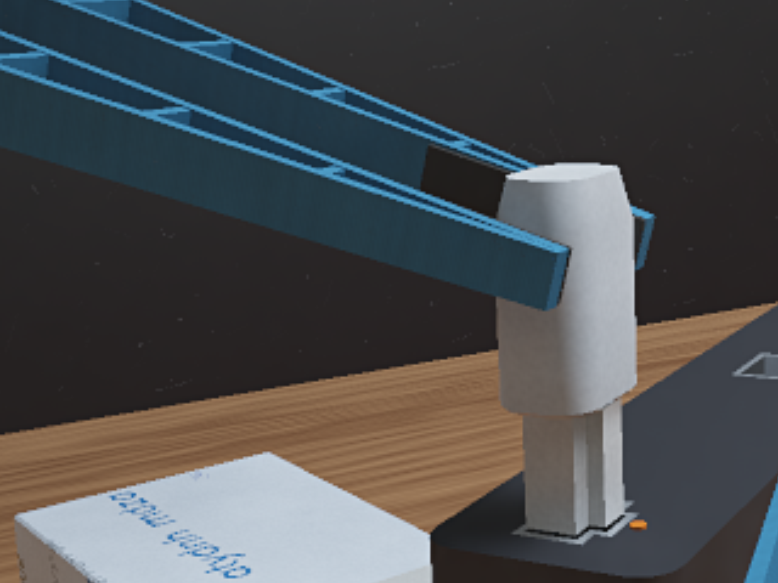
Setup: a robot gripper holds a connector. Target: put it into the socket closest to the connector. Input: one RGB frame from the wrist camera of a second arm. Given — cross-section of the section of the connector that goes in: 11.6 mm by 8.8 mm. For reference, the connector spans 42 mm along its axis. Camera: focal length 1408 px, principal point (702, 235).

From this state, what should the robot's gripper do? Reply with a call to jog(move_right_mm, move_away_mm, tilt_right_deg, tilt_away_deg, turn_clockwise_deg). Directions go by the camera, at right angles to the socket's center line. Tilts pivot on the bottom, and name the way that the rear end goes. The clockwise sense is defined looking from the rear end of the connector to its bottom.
jog(0.1, -0.2, 0, 0, 0)
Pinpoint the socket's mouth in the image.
(574, 517)
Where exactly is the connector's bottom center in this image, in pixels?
(573, 516)
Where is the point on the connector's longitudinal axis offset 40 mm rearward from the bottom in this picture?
(564, 189)
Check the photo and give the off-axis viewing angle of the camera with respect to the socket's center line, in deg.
69°
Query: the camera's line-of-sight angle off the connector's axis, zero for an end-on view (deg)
69°
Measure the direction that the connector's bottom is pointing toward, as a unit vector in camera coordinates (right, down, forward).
[0.01, 0.98, 0.18]
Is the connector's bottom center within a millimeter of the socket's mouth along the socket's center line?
yes
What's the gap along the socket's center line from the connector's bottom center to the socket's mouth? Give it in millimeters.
0.2 mm
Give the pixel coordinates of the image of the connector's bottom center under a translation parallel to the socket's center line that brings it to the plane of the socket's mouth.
(573, 517)
